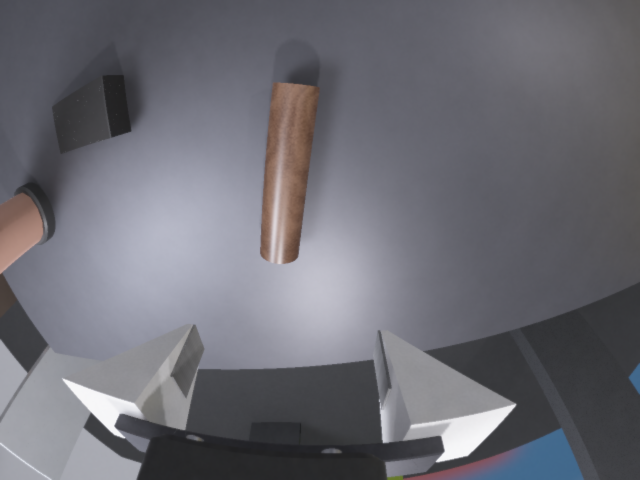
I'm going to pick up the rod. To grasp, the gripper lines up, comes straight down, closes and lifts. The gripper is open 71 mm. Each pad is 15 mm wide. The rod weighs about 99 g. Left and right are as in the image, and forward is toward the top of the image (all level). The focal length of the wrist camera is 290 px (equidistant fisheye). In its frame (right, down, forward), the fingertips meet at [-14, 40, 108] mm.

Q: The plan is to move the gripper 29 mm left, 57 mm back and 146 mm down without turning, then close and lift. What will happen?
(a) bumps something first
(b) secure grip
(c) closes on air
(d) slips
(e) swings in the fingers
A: d

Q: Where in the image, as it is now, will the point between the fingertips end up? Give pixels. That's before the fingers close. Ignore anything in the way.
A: [275, 262]

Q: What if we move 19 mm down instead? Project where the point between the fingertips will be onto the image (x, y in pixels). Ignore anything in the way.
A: [289, 310]

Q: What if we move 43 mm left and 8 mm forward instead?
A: [179, 322]

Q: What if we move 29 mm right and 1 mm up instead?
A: [359, 345]

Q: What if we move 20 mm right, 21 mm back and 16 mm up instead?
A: [335, 404]

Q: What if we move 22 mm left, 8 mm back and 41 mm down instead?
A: [253, 292]

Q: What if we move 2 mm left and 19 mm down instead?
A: [283, 311]

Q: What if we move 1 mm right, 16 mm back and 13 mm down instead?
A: [291, 344]
